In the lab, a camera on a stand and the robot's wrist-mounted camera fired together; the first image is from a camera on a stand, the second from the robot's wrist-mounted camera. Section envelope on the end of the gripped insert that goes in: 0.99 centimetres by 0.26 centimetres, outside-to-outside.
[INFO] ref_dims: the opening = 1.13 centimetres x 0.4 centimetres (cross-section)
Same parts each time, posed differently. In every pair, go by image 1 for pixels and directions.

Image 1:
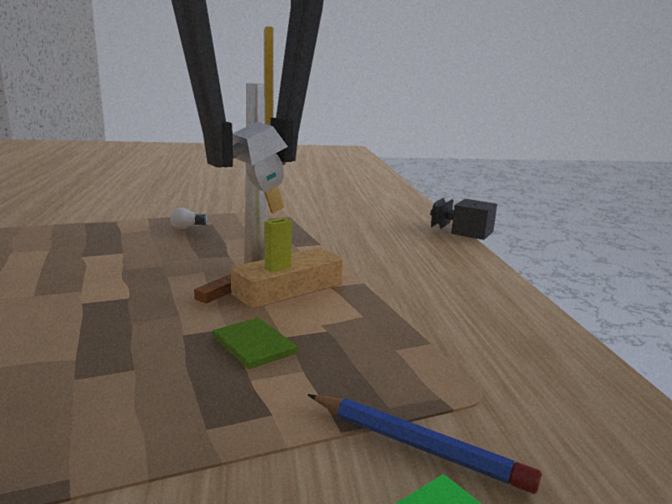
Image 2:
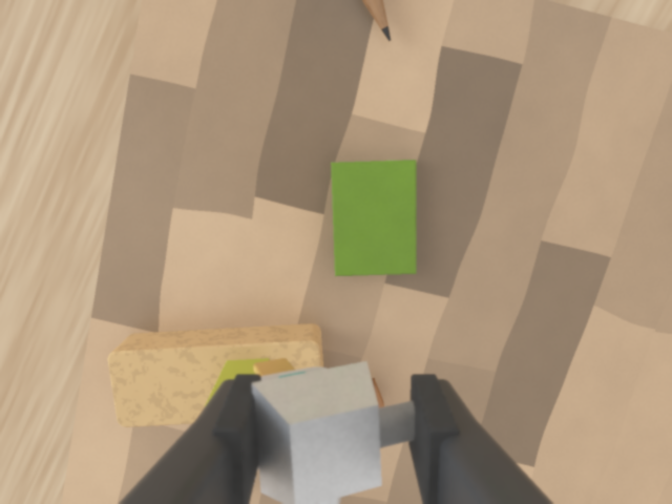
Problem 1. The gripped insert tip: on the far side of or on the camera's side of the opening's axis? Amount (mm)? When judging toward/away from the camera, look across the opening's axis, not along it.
29 mm to the camera's side

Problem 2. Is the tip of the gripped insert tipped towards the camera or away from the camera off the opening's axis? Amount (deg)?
13 degrees away

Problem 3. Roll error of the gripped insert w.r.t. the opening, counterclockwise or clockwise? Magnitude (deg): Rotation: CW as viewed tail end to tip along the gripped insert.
1 degree clockwise
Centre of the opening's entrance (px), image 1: [278, 220]

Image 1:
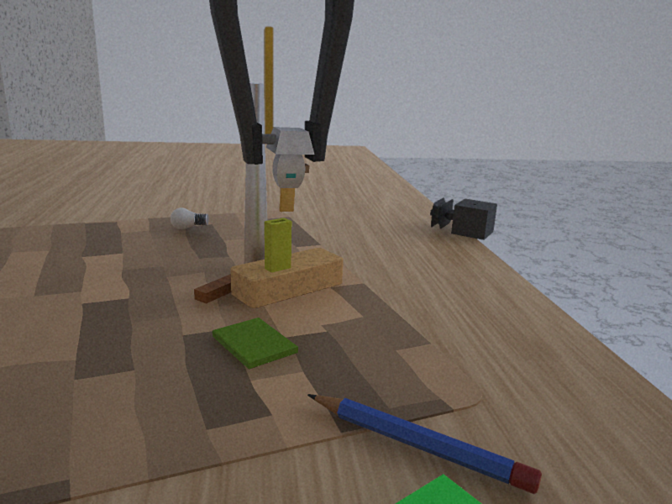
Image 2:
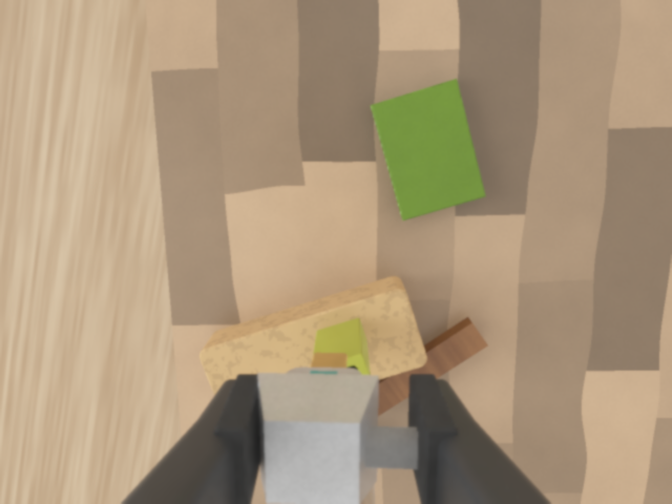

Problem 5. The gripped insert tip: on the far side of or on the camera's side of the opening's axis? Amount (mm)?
9 mm to the camera's side

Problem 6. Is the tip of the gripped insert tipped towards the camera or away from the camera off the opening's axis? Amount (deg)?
0 degrees

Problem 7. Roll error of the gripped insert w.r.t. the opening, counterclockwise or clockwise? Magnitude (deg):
18 degrees clockwise
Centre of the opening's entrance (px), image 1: [278, 220]

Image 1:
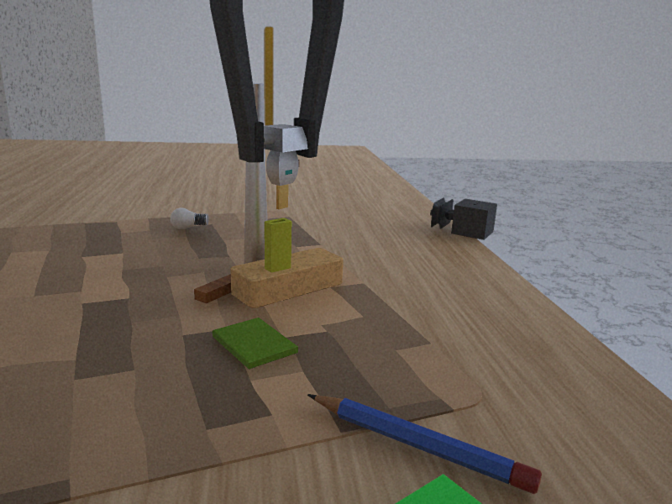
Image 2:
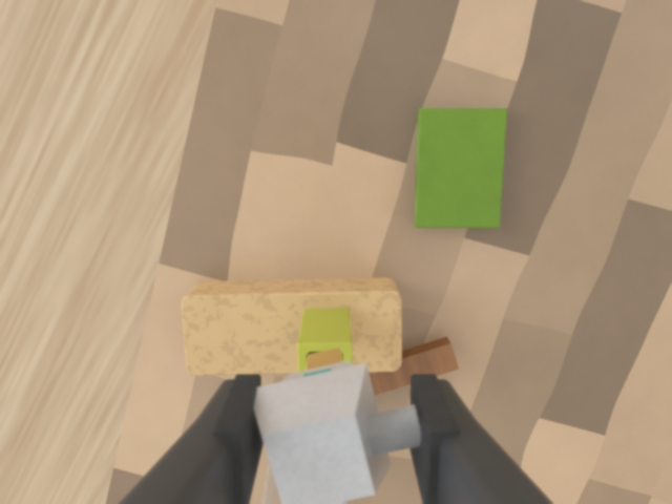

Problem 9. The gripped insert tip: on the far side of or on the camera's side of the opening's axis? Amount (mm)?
5 mm to the camera's side

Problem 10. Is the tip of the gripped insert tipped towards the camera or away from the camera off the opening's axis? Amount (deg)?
0 degrees

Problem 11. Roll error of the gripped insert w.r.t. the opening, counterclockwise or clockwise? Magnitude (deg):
12 degrees counterclockwise
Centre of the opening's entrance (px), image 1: [278, 220]
